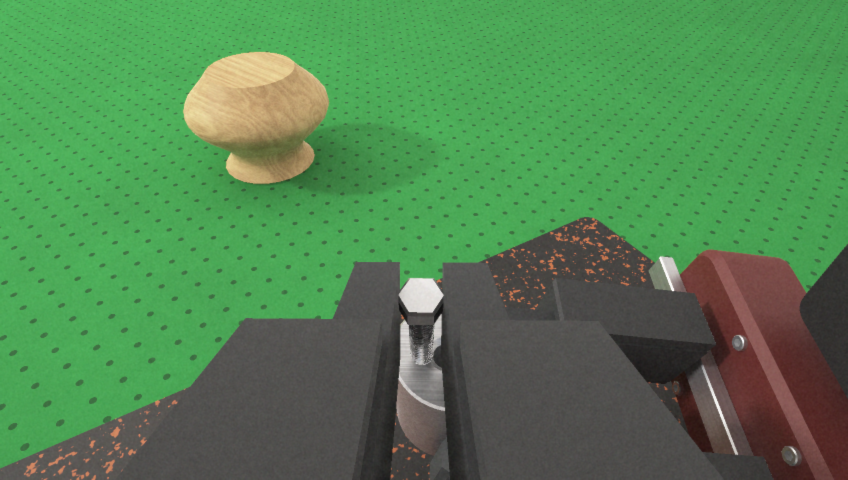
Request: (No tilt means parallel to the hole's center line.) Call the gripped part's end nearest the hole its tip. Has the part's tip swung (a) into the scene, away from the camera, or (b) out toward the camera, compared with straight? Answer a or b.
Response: a
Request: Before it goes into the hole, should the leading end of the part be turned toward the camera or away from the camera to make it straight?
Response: toward
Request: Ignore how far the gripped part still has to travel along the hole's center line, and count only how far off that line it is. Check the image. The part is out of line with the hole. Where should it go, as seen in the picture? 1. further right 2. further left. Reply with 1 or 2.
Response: 1
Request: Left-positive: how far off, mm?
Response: 6.4 mm
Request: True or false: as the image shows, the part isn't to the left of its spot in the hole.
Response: False
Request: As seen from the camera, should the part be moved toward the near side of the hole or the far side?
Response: far
